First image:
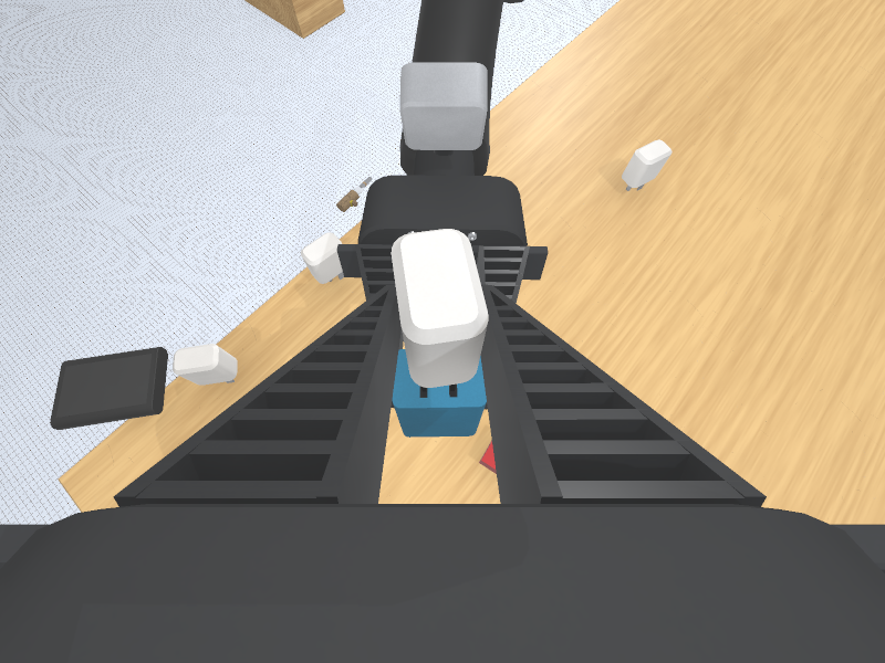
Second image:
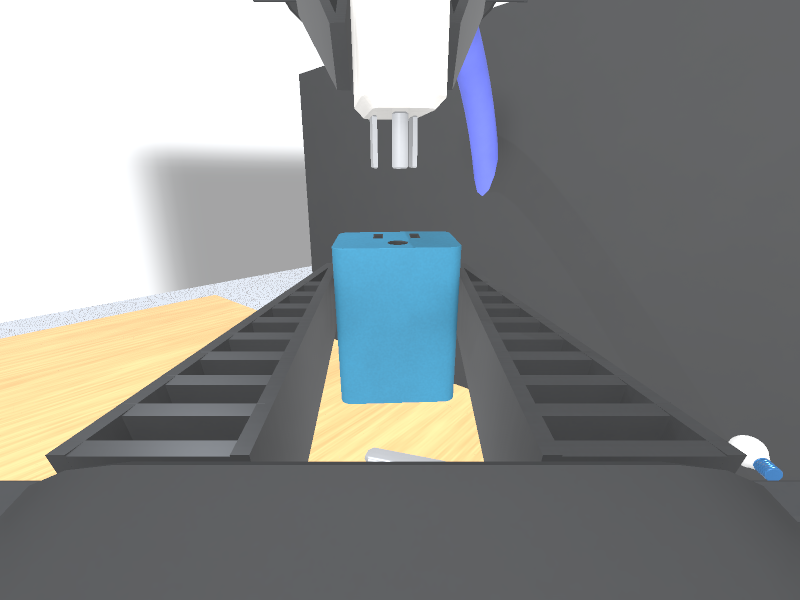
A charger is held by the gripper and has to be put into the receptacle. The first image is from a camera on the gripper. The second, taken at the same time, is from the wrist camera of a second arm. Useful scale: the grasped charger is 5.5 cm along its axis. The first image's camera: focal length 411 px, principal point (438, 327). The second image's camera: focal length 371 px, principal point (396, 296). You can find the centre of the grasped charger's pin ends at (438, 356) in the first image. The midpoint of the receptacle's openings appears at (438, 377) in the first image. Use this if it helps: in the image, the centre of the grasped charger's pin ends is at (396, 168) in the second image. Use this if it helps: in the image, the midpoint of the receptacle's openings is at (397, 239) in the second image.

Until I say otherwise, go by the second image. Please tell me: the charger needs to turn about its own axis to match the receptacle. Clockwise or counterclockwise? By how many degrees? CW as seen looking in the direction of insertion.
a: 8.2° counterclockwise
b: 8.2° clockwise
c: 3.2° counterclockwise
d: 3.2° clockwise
b
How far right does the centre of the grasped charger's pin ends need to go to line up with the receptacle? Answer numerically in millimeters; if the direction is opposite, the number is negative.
0
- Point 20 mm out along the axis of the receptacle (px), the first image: (438, 359)
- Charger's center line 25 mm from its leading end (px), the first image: (438, 326)
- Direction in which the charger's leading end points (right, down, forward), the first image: [0.00, 0.46, 0.89]
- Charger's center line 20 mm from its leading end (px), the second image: (396, 96)
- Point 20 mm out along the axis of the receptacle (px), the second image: (396, 176)
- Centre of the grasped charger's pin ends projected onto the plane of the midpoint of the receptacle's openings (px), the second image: (396, 239)
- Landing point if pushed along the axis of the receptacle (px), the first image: (438, 376)
